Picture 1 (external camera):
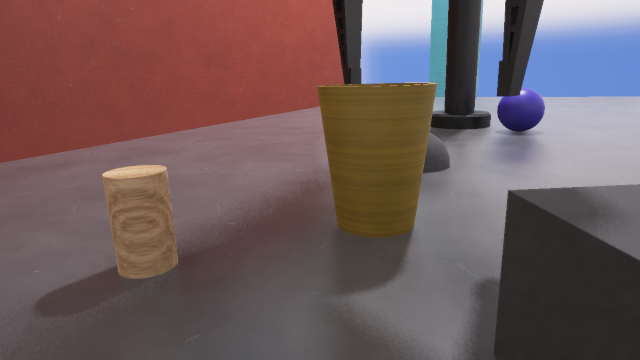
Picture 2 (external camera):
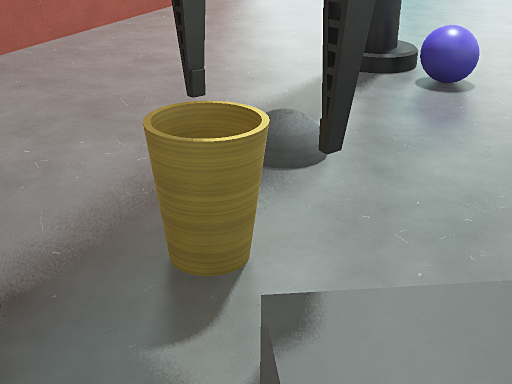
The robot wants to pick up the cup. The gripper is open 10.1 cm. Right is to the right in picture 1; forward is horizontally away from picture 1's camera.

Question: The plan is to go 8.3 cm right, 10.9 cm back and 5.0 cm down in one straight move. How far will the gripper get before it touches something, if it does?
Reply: About 3.7 cm
